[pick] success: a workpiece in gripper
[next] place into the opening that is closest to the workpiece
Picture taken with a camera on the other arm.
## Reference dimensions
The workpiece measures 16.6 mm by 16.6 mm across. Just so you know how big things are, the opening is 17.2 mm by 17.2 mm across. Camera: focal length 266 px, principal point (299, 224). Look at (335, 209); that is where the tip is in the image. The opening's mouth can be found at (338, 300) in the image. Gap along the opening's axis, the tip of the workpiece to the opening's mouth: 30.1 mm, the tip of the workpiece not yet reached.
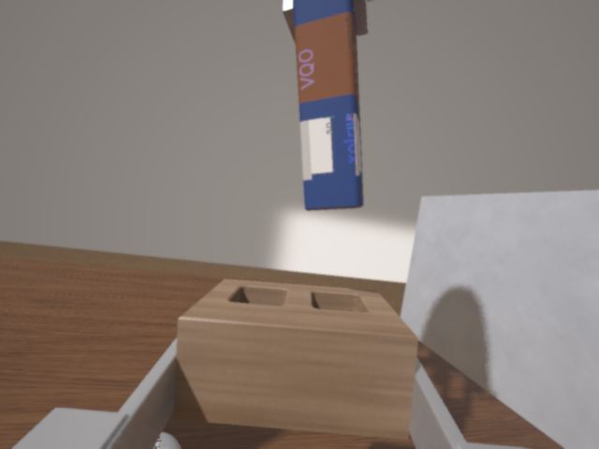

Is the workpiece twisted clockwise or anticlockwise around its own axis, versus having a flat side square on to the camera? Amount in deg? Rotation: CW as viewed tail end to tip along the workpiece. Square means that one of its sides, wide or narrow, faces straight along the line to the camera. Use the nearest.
Clockwise, 9°
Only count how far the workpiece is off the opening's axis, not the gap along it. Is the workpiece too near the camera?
Yes
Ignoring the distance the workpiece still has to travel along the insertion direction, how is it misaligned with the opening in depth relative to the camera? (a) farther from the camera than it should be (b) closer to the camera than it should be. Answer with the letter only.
b
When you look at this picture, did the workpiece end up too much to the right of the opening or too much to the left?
left
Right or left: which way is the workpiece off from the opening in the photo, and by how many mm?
Left, 3.1 mm
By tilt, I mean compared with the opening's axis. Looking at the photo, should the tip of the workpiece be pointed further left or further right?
It should be pointed further left.
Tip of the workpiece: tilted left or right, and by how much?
Right by 7°
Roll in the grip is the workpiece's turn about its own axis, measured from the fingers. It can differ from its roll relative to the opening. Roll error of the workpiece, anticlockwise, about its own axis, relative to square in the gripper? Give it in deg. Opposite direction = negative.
0
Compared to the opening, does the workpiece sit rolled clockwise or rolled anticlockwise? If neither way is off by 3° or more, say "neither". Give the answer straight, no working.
Clockwise
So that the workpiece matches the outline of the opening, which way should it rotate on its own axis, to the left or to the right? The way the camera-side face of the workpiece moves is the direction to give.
Right
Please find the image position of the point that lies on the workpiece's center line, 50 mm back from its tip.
(327, 45)
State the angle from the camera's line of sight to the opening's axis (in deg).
72°
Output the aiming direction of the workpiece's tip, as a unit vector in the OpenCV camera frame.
[0.06, 1.00, 0.06]
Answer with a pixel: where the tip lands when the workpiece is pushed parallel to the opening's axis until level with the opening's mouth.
(328, 301)
